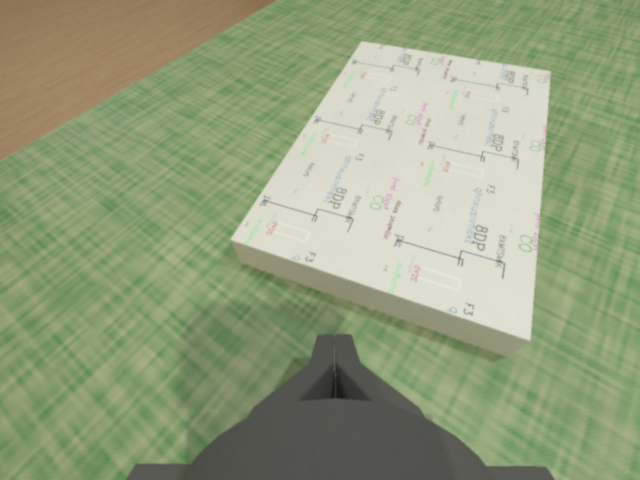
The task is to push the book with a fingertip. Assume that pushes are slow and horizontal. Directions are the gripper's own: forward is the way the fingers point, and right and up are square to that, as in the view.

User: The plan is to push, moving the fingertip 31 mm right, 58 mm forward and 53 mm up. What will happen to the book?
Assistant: It slides along with almost no turn.

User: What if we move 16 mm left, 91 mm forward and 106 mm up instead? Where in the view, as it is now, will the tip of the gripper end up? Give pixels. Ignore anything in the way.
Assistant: (303, 114)
